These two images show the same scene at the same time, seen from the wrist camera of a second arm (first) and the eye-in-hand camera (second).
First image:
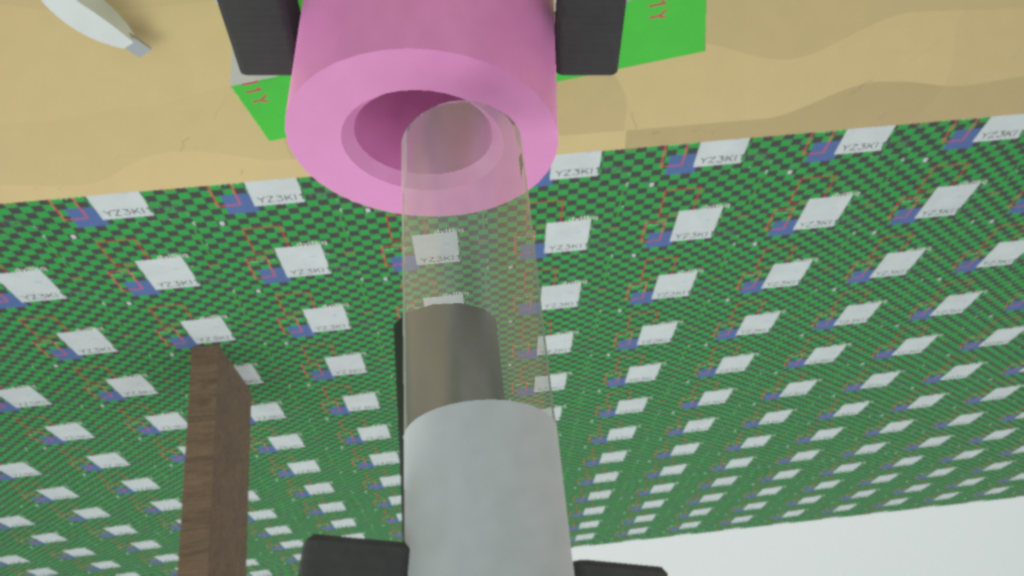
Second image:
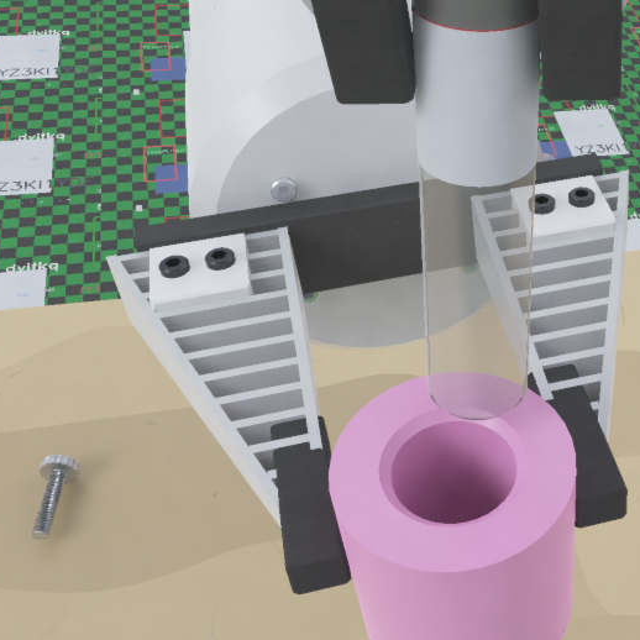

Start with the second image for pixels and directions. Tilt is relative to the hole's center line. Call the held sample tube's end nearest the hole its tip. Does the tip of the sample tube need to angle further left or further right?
Further right
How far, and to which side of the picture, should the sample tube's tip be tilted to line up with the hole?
4° to the right
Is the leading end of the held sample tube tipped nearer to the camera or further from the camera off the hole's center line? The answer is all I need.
Nearer
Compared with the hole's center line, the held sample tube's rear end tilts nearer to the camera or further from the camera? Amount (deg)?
Further, 8°
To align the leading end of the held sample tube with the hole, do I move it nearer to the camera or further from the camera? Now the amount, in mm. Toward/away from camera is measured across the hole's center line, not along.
Nearer, 8.4 mm
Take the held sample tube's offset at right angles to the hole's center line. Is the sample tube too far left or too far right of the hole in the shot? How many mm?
Right, 4.3 mm
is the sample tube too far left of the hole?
no
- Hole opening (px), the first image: (423,143)
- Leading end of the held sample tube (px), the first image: (461,141)
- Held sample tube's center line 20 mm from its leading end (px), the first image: (470,282)
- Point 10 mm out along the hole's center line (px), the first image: (419,211)
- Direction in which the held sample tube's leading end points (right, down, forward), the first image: [-0.08, -0.82, 0.57]
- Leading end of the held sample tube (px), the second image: (477,389)
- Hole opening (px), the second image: (453,464)
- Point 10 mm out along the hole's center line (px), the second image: (448,419)
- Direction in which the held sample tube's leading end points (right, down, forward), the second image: [-0.07, 0.76, 0.64]
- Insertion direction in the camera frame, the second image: [-0.03, 0.66, 0.75]
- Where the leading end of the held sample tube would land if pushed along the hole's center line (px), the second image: (479,413)
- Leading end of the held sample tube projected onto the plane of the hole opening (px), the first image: (462,103)
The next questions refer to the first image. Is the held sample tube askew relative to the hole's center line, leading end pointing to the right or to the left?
Left
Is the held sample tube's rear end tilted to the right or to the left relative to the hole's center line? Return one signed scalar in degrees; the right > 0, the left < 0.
4
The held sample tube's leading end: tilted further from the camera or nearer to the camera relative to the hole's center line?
Further
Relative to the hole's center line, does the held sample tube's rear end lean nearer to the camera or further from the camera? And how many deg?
Nearer, 8°
